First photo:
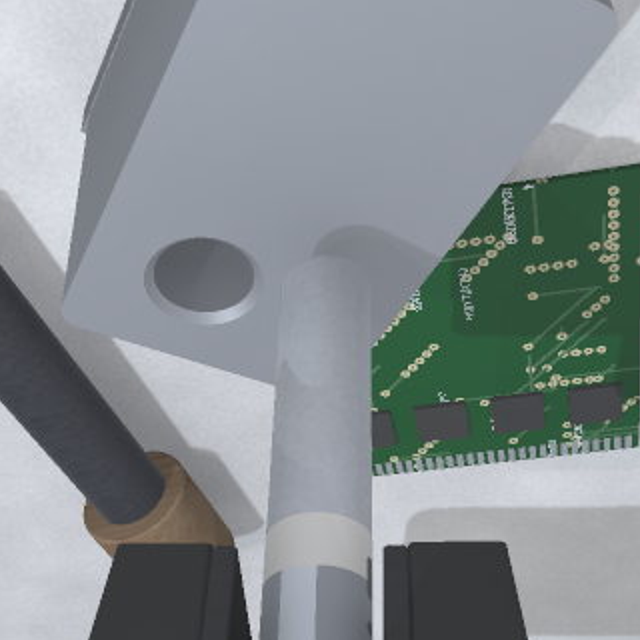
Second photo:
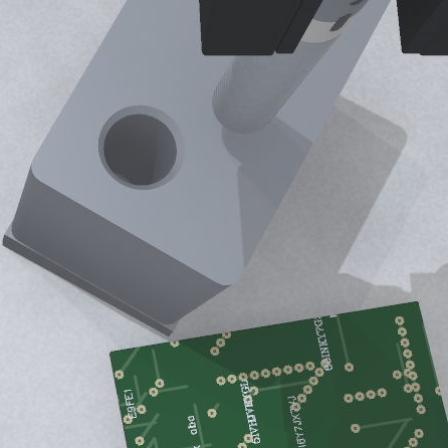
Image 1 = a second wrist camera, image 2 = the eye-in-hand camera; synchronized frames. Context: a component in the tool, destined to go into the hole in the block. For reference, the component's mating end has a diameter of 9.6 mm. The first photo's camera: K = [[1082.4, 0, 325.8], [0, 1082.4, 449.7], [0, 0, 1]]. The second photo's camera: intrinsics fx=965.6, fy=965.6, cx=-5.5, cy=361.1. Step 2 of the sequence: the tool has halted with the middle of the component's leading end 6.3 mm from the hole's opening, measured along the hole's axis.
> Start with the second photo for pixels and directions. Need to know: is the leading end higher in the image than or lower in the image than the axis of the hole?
higher
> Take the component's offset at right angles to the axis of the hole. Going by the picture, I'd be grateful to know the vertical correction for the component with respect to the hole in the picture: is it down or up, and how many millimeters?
Down, 4.6 mm
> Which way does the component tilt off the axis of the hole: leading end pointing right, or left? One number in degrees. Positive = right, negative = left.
3.9
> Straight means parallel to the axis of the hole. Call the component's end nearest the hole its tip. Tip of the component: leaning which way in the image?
Right
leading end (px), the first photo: (326, 284)
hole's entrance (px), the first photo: (203, 282)
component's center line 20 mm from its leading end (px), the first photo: (322, 432)
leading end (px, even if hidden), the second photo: (242, 105)
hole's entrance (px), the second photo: (141, 147)
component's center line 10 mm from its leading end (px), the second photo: (260, 78)
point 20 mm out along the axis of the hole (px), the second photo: (174, 95)
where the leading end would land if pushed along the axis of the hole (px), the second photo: (229, 121)
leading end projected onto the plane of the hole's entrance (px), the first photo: (323, 244)
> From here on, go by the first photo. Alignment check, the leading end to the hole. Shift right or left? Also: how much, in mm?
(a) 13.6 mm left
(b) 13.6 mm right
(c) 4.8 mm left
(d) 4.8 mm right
a
